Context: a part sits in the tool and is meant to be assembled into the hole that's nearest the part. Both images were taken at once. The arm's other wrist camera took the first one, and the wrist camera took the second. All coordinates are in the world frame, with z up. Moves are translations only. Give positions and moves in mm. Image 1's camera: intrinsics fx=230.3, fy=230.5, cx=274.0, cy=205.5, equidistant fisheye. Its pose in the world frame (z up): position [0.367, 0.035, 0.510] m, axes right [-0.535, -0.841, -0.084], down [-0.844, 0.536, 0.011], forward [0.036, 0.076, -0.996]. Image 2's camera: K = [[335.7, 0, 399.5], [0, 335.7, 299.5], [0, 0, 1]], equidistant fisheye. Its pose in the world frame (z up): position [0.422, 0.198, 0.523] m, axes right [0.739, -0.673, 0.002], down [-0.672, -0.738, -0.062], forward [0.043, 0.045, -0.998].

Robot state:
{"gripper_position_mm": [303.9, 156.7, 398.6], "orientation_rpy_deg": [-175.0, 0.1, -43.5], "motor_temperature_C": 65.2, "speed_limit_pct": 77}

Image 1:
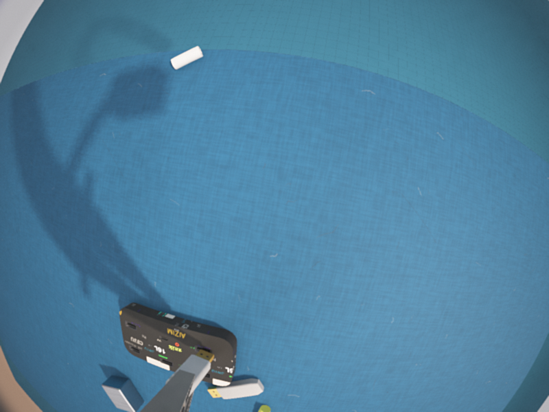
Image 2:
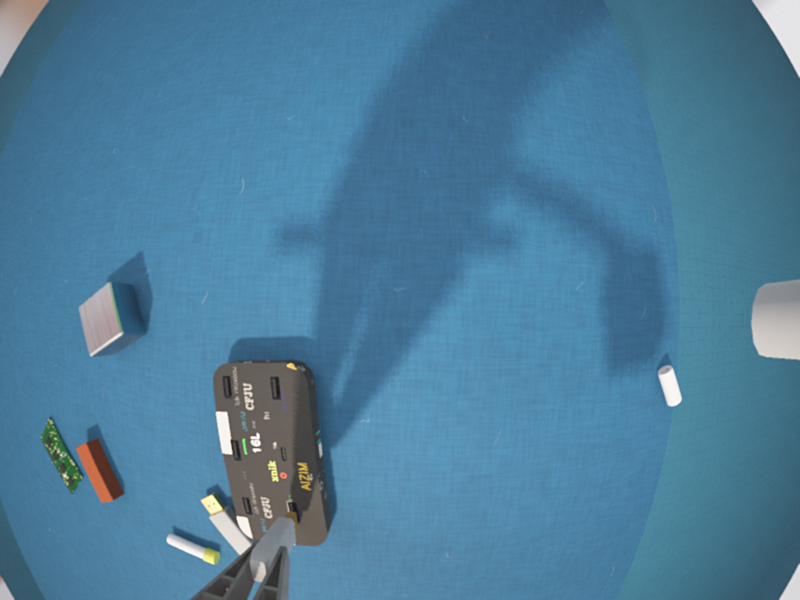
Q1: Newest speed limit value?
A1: 77%
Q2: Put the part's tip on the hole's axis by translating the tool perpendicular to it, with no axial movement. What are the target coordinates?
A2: [307.3, 160.5, 398.6]
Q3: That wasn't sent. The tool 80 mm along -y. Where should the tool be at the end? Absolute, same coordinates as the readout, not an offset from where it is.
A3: [303.9, 76.7, 398.6]
